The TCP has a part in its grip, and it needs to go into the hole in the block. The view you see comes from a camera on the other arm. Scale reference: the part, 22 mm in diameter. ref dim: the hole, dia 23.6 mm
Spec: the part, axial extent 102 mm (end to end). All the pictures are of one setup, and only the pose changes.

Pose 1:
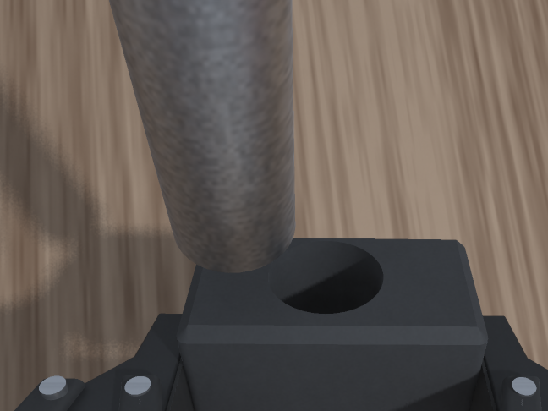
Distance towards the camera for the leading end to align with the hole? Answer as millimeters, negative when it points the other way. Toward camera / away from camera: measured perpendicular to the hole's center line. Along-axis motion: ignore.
-1.9
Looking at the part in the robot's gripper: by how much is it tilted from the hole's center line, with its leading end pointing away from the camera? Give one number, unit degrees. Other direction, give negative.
+14.3
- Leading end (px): (235, 224)
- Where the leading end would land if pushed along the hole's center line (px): (242, 285)

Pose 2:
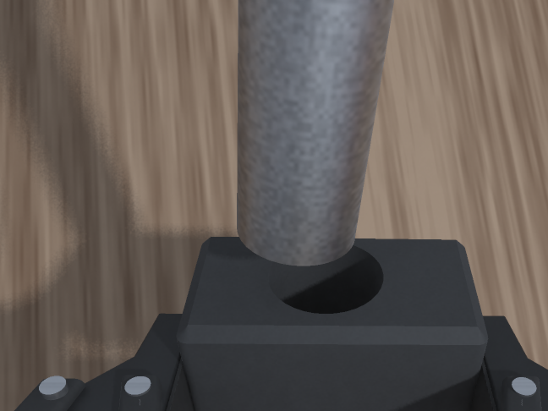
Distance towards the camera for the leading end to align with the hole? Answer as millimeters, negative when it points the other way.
-2.5
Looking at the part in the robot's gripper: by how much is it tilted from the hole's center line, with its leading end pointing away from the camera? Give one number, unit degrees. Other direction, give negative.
-0.3
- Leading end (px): (296, 229)
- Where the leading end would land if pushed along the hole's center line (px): (299, 283)

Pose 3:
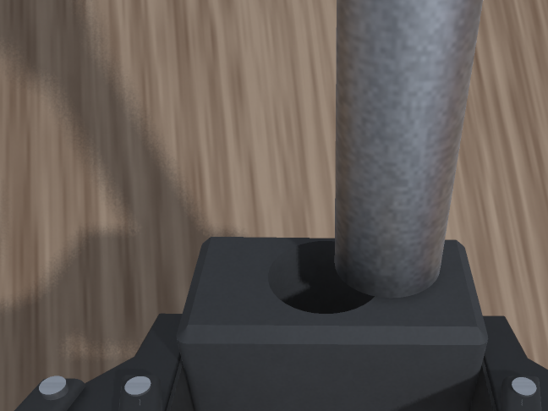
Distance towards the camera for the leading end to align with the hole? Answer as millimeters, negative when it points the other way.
+3.4
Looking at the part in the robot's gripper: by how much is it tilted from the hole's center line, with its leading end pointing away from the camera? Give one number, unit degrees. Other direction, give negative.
0.0
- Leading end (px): (387, 263)
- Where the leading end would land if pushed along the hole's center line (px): (387, 266)

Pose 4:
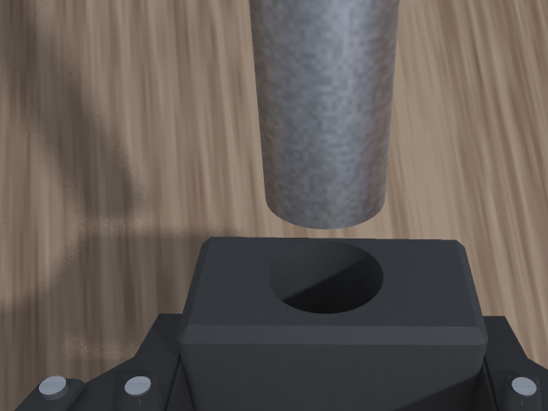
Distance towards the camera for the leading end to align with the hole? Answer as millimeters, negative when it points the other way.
0.0
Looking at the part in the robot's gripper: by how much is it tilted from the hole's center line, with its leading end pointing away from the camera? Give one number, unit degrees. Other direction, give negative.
0.0
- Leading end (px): (325, 195)
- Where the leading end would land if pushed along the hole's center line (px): (326, 274)

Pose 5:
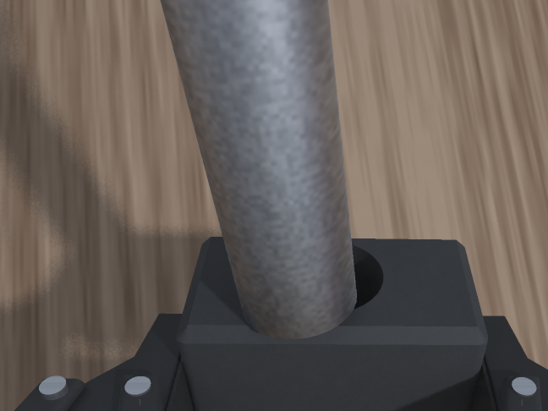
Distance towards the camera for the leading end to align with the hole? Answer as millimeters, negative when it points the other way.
-9.2
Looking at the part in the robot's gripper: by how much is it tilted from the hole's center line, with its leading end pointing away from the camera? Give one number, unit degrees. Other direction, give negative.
-2.3
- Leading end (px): (299, 300)
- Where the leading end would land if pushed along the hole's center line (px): (299, 305)

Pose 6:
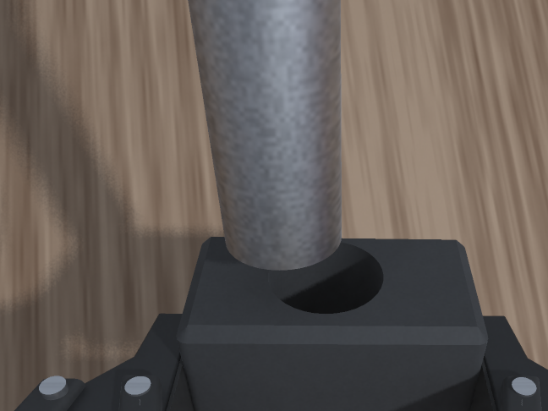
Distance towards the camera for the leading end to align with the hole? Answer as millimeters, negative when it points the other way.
-1.2
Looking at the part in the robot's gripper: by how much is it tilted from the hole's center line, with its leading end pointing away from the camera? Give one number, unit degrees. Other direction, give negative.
-2.4
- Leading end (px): (284, 236)
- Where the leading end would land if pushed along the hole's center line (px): (286, 279)

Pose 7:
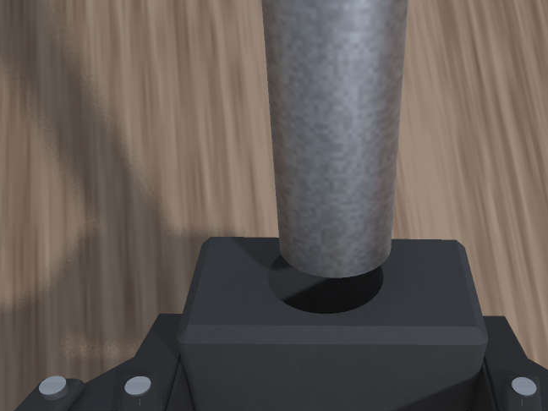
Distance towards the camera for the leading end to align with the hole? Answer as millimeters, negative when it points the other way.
+0.5
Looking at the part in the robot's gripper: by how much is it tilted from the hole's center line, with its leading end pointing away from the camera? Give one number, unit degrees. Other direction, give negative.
-2.5
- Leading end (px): (335, 244)
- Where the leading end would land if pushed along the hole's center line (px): (335, 273)

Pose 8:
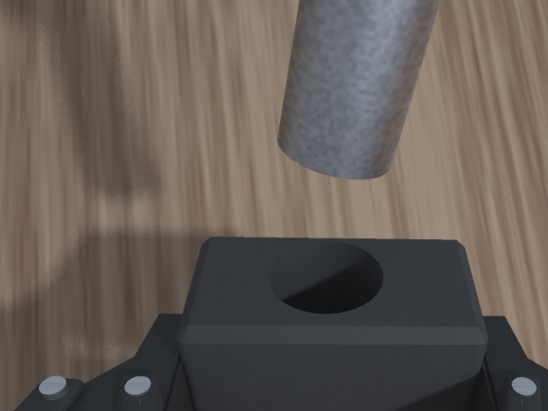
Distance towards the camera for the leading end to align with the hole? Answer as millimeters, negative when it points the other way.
+7.9
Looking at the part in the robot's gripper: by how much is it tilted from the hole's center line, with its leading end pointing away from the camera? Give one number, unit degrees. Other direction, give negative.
-2.2
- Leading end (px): (335, 149)
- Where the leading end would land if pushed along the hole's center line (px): (334, 251)
